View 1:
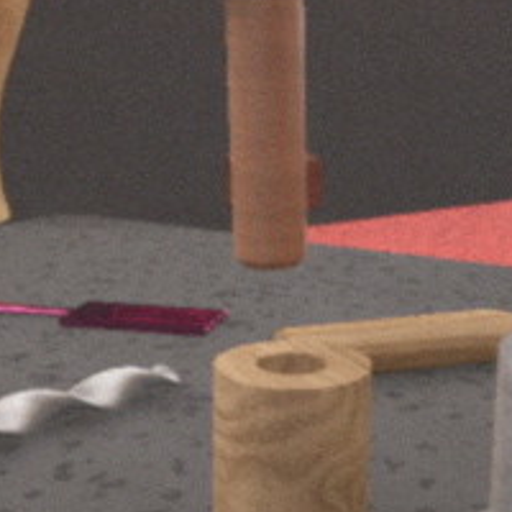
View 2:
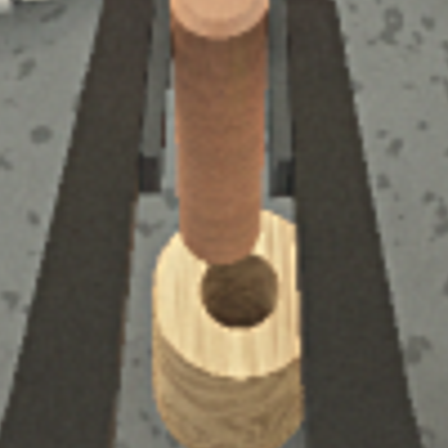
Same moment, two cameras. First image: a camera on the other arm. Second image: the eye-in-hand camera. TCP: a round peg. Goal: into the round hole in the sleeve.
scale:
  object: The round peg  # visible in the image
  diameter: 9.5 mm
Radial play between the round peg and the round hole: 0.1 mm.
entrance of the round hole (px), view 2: (240, 289)
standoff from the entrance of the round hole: 13.4 mm
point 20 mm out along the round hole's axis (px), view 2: (246, 214)
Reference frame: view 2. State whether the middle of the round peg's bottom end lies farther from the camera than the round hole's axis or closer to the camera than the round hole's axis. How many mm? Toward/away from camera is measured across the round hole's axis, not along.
farther, 1.0 mm
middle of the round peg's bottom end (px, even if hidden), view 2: (220, 230)
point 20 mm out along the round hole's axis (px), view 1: (294, 214)
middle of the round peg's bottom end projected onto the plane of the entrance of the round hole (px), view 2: (217, 279)
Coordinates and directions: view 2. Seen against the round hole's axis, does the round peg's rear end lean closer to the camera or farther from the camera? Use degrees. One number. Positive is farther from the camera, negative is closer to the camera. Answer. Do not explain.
1
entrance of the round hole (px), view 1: (292, 363)
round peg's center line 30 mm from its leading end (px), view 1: (264, 27)
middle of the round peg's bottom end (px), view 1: (270, 264)
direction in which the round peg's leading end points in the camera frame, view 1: [0.02, 0.98, 0.21]
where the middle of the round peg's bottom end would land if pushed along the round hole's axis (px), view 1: (270, 363)
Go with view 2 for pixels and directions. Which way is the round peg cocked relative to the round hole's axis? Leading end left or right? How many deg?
right, 2°
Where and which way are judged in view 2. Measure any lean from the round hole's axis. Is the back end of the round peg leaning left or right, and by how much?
Left, 2°
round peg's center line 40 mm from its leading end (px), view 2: (219, 46)
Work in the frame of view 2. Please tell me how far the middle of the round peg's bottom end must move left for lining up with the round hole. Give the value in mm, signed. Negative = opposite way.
-2.8
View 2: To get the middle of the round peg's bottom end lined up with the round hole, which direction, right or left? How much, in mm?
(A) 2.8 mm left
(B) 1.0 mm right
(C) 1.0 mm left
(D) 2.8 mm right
D
